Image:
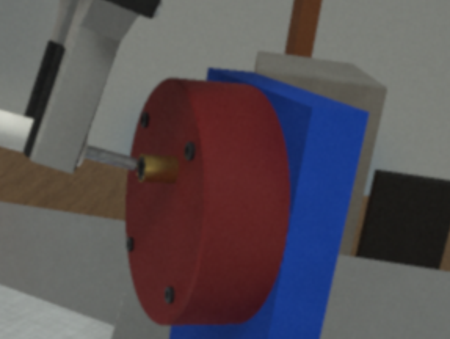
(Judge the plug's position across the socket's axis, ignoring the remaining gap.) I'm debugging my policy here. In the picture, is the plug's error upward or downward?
Upward
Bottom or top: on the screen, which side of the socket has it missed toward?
top
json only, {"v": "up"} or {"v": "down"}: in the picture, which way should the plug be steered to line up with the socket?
{"v": "down"}
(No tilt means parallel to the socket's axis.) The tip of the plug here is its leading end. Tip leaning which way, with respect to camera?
Away from the camera.
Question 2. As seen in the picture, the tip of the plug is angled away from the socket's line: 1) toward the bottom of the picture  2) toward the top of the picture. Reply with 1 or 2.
1
